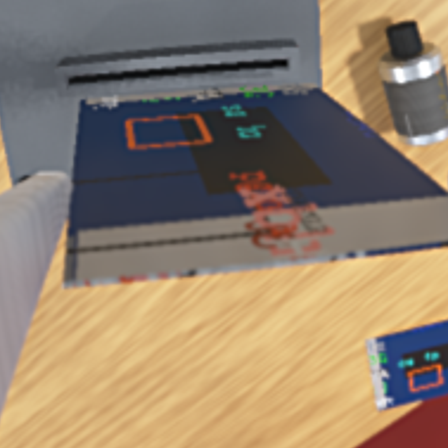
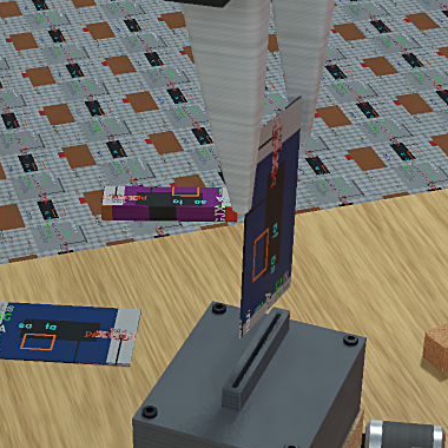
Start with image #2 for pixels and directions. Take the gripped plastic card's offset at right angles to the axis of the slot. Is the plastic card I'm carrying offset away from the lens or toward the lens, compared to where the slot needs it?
It's offset away from the lens.
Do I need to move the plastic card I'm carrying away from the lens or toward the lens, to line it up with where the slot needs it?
I need to move it toward the lens.
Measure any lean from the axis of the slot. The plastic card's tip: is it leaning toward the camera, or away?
toward
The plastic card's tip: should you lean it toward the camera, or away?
away
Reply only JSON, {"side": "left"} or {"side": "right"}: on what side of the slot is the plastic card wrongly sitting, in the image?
{"side": "right"}
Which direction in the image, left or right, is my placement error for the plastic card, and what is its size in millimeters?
Right, 3.0 mm
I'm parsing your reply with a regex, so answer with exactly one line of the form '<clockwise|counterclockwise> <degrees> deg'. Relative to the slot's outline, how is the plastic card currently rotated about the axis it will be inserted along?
clockwise 2.8 deg
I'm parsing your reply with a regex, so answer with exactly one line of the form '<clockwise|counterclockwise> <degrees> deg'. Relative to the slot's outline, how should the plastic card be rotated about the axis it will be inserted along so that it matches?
counterclockwise 2.8 deg
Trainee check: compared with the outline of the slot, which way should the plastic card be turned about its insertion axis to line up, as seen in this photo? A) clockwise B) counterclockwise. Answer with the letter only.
B
